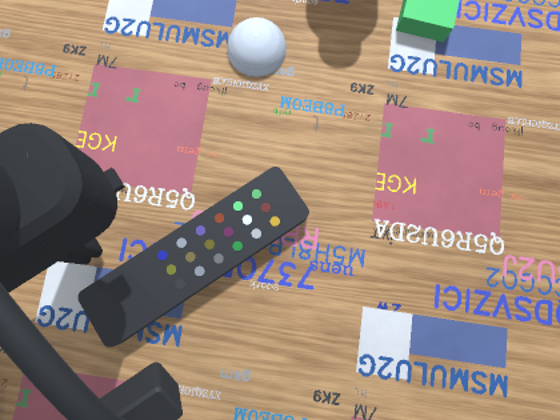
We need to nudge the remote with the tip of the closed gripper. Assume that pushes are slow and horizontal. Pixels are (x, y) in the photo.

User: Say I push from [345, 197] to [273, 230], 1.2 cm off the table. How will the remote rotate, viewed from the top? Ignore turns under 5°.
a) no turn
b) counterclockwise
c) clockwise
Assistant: a
